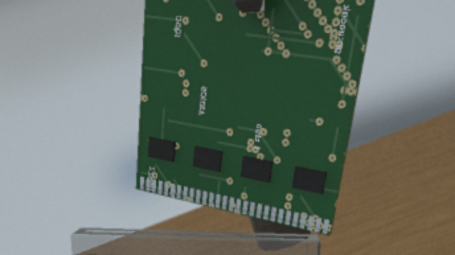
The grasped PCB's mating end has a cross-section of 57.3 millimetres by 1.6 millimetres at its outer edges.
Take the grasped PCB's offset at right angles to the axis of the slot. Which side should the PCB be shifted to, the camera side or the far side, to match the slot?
The camera side, 5.4 mm.
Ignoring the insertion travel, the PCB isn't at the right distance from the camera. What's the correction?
Bring it closer to the camera.
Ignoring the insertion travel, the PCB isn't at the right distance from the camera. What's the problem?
It's too far from the camera.
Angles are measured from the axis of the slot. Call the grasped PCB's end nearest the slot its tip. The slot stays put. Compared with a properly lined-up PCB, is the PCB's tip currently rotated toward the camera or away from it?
The tip is rotated 5° away from the camera.
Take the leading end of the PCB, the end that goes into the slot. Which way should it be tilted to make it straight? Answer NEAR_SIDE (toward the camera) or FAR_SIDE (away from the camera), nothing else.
NEAR_SIDE
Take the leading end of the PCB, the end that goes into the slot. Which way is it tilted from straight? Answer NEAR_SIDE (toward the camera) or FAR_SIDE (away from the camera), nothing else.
FAR_SIDE
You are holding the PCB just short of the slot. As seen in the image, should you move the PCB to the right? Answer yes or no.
No
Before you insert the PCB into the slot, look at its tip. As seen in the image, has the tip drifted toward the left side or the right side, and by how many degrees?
The left side, 5 degrees
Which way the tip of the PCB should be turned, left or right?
It should be turned to the right.
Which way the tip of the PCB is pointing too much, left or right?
It points too much to the left.
